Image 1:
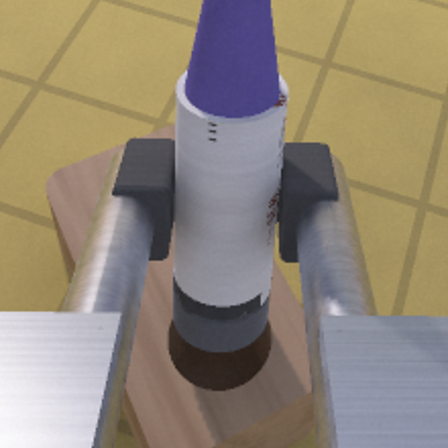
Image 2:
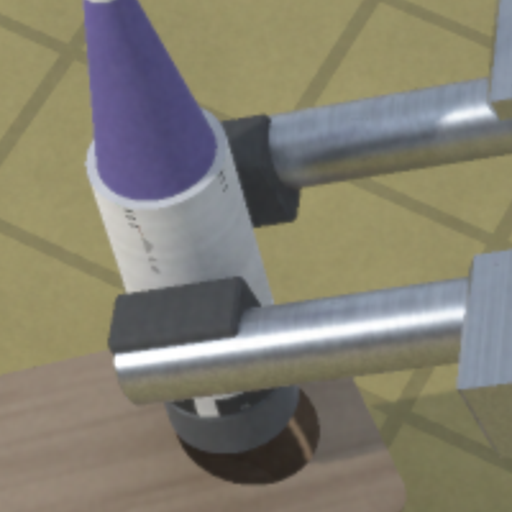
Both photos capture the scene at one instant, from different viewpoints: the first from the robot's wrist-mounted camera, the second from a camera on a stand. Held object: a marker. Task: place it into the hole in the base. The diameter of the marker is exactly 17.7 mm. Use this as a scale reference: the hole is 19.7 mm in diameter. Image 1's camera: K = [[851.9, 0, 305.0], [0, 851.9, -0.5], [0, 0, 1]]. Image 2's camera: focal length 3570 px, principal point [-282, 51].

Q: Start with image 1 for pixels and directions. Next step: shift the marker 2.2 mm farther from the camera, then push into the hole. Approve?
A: No. That move goes the wrong way. Swing the marker's back end 18° closer to the camera, pivoting on its leading end. Shift the marker 2.2 mm closer to the camera. Then guide it straight in.
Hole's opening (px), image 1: [220, 336]
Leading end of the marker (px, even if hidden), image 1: [220, 316]
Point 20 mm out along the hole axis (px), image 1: [221, 290]
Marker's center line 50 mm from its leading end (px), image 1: [232, 97]
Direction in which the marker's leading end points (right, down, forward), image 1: [-0.08, 0.87, 0.48]
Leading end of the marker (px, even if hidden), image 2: [233, 404]
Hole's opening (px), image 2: [246, 424]
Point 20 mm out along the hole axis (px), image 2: [265, 338]
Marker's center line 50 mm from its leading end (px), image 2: [158, 162]
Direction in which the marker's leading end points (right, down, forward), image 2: [0.29, 0.67, 0.69]
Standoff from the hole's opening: 4.1 mm
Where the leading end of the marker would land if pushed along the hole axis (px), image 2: [230, 421]
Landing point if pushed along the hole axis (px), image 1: [220, 325]
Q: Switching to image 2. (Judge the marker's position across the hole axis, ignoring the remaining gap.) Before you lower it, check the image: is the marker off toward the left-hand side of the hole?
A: Yes
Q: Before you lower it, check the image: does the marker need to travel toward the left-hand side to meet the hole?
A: No
